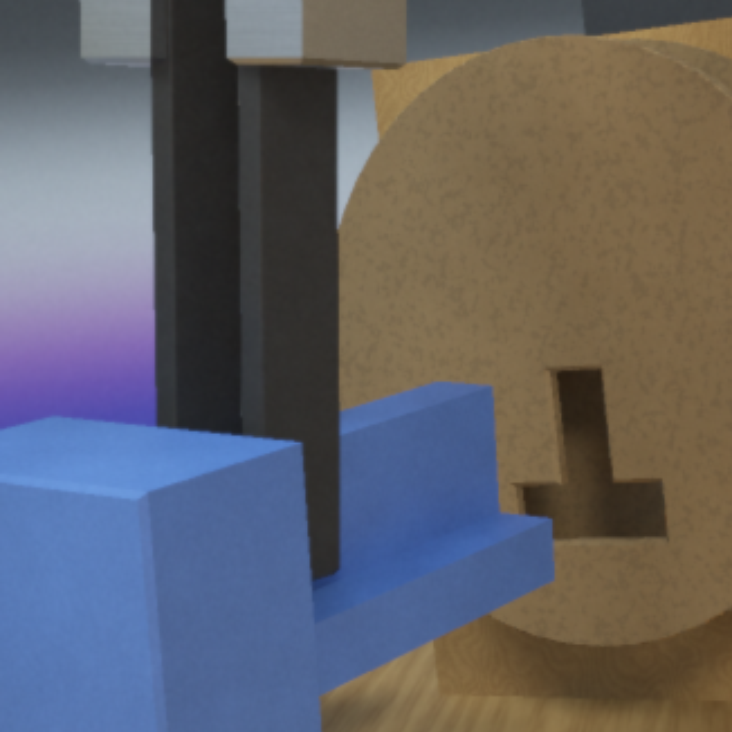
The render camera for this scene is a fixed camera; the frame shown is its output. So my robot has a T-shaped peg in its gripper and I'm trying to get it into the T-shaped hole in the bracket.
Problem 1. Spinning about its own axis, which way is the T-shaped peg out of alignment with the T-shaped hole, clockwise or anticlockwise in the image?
It's out clockwise.

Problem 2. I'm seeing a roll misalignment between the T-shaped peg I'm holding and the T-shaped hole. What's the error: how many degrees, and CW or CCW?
7° CW

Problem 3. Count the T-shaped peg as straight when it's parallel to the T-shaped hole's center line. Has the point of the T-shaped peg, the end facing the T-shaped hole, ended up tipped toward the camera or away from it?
Toward the camera

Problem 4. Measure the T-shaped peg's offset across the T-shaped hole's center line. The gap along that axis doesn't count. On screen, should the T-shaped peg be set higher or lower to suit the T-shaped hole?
lower

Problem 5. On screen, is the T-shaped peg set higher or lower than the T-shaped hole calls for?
higher

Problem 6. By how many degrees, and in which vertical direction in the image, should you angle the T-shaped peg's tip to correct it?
3° down

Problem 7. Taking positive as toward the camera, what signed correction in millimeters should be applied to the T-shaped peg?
-5.6 mm
